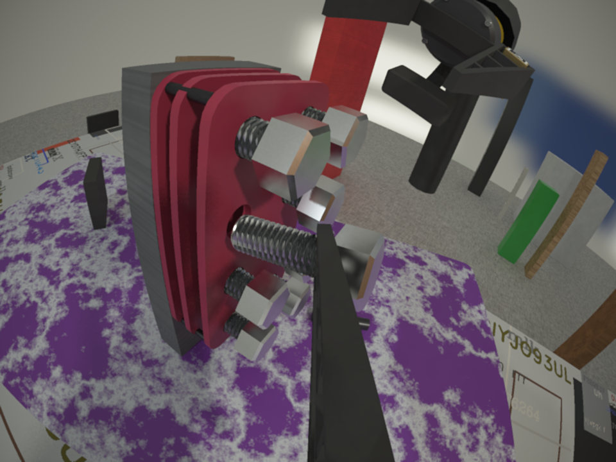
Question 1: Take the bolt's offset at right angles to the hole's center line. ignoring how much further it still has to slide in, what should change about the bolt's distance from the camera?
make it farther

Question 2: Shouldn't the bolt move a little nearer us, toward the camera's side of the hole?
No

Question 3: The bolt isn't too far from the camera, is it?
No, it isn't.

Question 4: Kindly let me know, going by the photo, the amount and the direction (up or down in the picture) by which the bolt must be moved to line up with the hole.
Up, 3 mm

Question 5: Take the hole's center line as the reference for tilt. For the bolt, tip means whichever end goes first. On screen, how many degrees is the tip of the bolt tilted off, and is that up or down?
10°, down

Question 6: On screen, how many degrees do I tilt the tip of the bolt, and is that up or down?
10°, up

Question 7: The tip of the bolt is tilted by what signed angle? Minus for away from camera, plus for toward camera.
-8°
